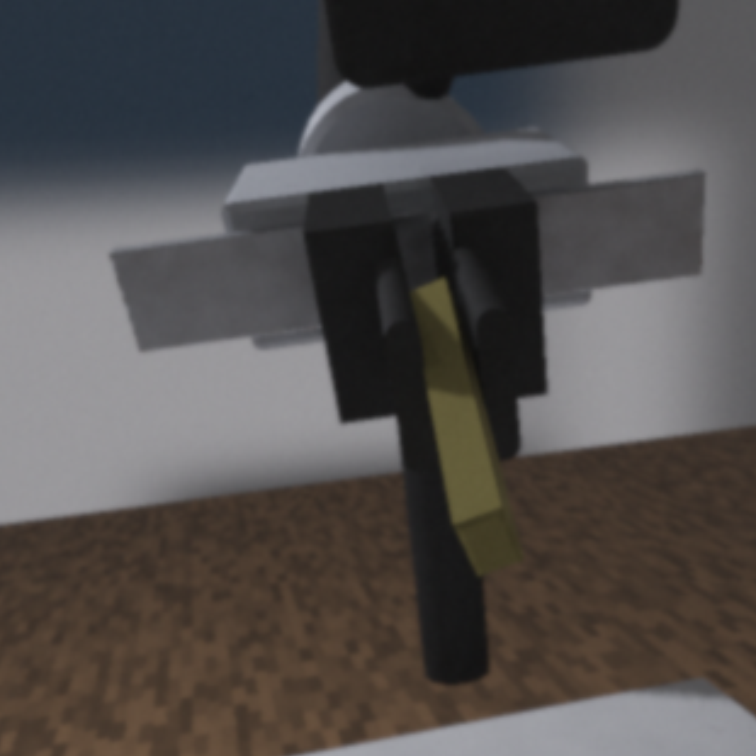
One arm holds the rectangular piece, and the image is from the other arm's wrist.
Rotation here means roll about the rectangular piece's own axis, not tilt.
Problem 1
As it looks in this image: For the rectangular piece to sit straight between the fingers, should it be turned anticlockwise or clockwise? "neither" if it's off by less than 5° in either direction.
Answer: clockwise
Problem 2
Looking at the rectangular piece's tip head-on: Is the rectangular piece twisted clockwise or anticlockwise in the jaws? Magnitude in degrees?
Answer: 15.3° anticlockwise
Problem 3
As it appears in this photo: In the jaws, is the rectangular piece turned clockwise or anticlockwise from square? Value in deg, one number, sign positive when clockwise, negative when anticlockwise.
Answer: -15.3
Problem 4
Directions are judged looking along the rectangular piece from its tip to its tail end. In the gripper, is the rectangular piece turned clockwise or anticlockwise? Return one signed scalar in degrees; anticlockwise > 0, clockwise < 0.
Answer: 15.3
